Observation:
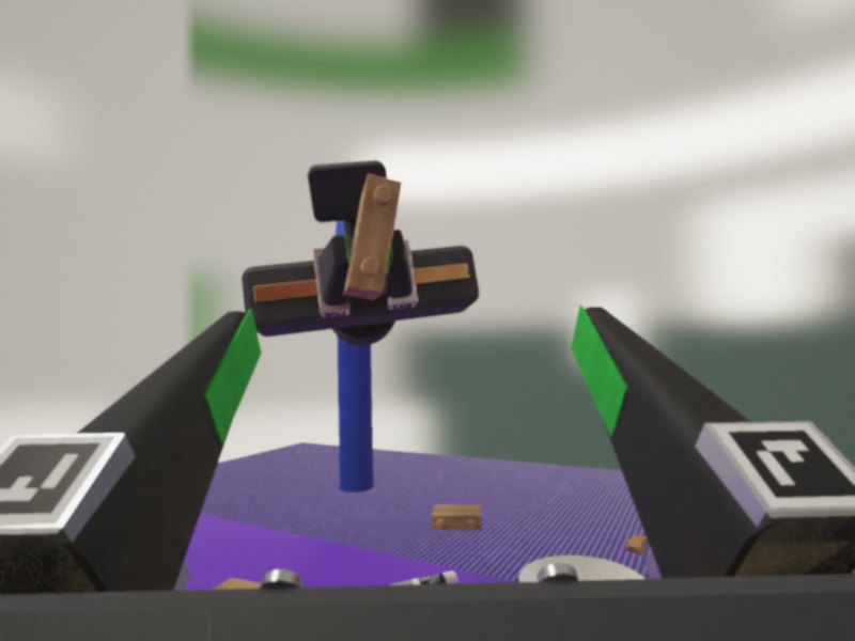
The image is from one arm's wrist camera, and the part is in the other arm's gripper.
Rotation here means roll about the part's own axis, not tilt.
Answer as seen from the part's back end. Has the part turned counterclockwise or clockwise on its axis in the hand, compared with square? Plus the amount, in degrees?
counterclockwise, 17°
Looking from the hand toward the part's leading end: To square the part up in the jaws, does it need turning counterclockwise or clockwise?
clockwise
